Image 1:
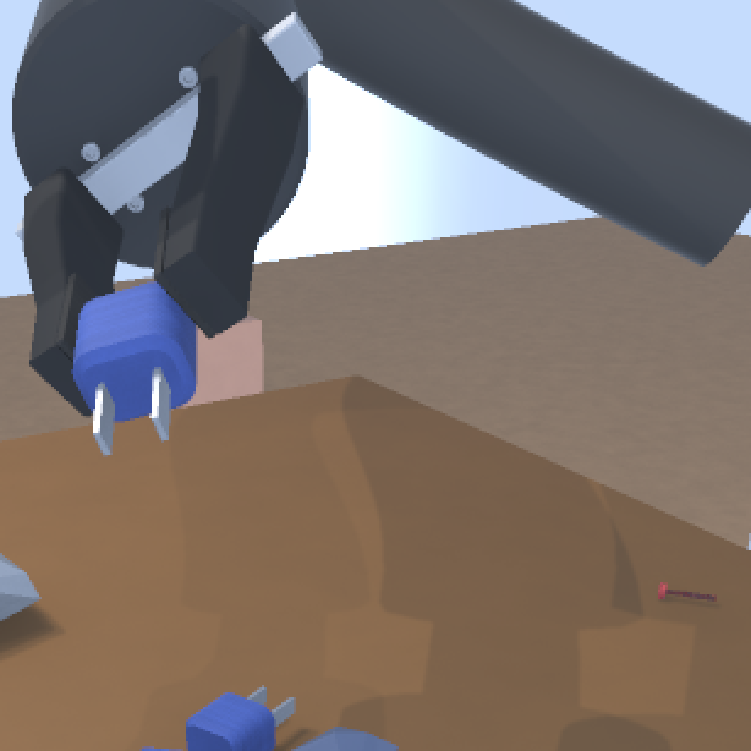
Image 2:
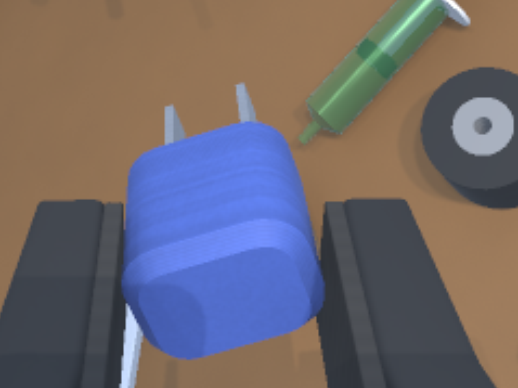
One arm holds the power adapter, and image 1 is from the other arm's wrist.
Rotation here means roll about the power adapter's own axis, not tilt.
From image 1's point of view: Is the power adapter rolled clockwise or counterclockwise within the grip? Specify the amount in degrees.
19° clockwise
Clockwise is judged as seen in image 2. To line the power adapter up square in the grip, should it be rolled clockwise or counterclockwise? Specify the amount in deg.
19° clockwise
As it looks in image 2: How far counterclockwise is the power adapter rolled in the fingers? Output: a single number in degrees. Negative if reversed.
19
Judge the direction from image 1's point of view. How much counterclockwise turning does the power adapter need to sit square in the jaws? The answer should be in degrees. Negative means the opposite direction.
19
